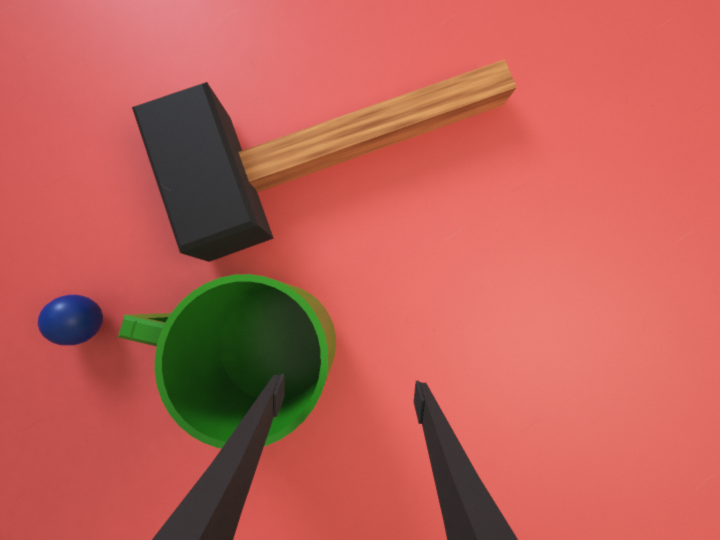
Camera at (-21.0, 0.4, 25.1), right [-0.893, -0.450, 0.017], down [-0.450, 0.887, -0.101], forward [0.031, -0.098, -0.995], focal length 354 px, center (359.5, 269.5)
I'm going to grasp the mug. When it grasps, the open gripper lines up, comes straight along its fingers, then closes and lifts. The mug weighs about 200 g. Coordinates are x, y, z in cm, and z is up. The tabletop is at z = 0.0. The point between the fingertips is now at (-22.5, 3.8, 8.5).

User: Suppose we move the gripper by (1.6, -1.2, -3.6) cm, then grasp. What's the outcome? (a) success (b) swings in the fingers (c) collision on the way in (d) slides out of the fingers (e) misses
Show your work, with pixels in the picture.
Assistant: Open fingertips: (282, 337) and (388, 342)
Their height above the table: 4.9 cm
Way in: clear.
The fingers overlap it by 3.2 cm from their tips.
Width at the pads: 0.5 cm
Once gripped, the pads press on it about 5° from head-on.
Weight: about 200 g
Center of mass: (256, 346)
The pads can hold that.
Answer: a
